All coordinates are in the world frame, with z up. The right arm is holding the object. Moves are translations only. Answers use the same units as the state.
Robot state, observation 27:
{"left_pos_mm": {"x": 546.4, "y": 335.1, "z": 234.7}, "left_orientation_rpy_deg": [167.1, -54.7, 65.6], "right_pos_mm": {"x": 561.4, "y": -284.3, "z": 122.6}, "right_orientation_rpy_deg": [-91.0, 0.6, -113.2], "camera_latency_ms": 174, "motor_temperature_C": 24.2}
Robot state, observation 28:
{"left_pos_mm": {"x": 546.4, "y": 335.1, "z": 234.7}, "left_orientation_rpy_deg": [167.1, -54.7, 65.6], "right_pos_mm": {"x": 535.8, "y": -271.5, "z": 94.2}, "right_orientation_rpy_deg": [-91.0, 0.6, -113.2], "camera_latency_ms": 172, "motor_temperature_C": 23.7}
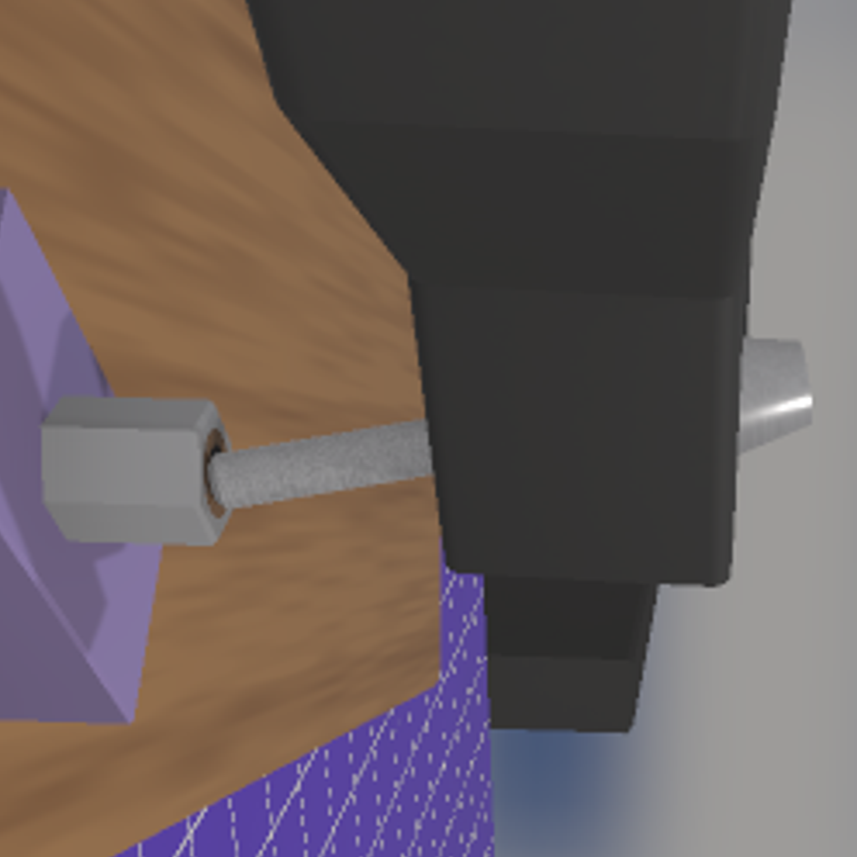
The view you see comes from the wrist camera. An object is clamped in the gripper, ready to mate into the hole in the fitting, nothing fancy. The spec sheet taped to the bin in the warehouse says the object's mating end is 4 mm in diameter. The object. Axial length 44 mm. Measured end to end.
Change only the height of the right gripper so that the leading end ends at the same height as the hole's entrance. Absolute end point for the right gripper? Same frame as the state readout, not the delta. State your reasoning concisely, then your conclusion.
Now at {"x": 535.8, "y": -271.5, "z": 94.2}
Move by {"x": 0.0, "y": 0.0, "z": -0.4}
x: 535.8 + 0.0 = 535.8
y: -271.5 + 0.0 = -271.5
z: 94.2 - 0.4 = 93.8
So: {"x": 535.8, "y": -271.5, "z": 93.8}
